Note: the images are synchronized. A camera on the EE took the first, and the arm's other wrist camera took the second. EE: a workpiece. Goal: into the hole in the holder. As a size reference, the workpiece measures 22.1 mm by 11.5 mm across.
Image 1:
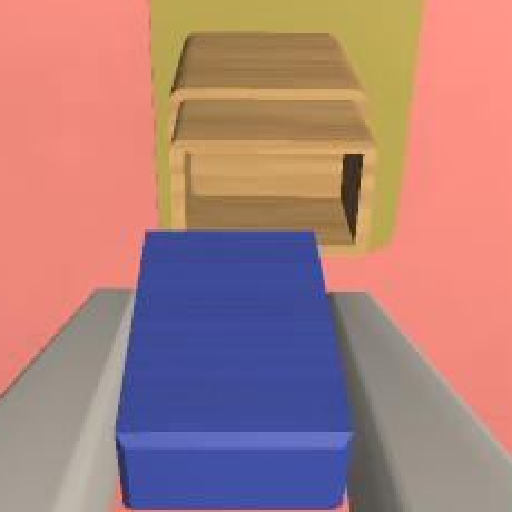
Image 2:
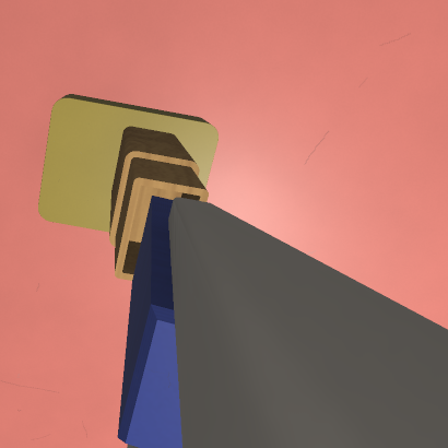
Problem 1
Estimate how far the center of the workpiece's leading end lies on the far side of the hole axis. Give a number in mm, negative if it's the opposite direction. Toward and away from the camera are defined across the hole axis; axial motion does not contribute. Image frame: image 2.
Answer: -6.5
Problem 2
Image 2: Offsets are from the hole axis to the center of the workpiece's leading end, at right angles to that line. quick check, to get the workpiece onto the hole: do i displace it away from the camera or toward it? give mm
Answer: away from the camera, 6.5 mm
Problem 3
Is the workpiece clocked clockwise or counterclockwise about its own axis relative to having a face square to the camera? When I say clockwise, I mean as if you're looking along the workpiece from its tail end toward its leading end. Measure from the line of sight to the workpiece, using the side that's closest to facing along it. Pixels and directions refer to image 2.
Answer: clockwise
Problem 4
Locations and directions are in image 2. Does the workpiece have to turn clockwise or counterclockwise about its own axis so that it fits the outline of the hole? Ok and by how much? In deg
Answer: 0 deg
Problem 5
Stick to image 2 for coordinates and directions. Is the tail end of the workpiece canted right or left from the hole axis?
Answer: left
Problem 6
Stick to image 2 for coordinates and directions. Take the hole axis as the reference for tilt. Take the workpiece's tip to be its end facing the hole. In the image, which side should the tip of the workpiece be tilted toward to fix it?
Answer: Left
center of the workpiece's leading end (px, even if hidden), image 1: [229, 259]
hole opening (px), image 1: [271, 200]
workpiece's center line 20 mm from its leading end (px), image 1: [231, 375]
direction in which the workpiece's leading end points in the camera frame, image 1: [0.00, -0.51, 0.86]
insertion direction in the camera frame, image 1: [0.02, -0.42, 0.91]
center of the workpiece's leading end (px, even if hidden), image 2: [166, 243]
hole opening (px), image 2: [160, 235]
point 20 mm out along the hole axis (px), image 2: [172, 288]
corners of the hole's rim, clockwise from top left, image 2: [140, 185], [200, 196], [178, 282], [122, 272]
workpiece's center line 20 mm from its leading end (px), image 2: [172, 314]
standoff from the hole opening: 13.9 mm
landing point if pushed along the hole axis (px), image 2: [158, 213]
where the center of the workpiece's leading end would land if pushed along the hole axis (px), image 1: [230, 209]
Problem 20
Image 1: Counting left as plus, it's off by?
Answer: 6.4 mm
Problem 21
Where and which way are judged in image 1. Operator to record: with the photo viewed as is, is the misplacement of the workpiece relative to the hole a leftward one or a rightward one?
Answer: Leftward
